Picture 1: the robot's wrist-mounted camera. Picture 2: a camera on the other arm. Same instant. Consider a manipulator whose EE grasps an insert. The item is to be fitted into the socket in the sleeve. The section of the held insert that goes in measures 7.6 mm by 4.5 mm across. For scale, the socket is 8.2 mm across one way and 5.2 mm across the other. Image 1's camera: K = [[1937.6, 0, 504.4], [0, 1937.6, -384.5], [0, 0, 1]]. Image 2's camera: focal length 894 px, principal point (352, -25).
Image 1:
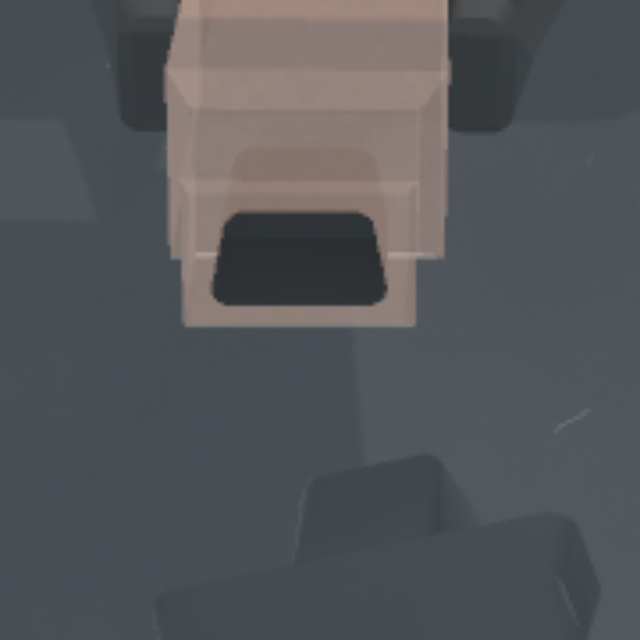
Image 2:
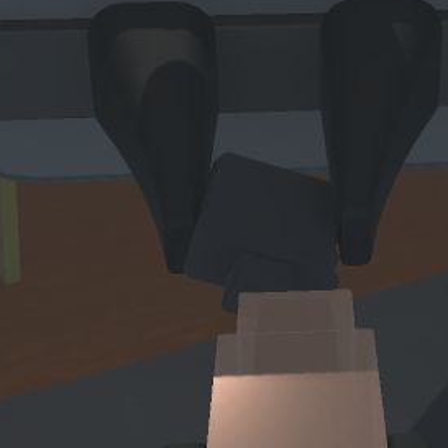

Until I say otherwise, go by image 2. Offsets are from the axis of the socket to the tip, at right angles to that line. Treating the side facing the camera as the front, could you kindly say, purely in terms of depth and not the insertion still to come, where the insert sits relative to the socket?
Behind it
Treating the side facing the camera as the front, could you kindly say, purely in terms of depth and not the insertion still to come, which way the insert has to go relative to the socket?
Toward the front
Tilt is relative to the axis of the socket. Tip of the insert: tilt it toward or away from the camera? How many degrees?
Away, 4.1°
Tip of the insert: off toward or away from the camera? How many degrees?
Toward, 4.1°
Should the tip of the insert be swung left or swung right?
It should be swung right.
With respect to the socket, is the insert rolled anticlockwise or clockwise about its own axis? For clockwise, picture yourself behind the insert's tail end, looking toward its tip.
anticlockwise
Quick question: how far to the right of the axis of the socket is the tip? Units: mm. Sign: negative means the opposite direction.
-4
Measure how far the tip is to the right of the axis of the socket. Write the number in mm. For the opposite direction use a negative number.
-4
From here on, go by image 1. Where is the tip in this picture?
(385, 501)
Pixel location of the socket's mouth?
(299, 258)
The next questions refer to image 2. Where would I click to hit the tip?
(257, 303)
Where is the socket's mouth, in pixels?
(295, 320)
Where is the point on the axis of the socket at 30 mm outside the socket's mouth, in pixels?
(294, 157)
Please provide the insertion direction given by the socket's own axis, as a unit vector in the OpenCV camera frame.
[0.07, 0.35, -0.93]
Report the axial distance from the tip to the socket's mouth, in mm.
9 mm
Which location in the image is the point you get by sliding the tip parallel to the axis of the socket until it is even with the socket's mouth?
(254, 365)
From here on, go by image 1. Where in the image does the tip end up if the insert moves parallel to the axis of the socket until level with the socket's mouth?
(388, 357)
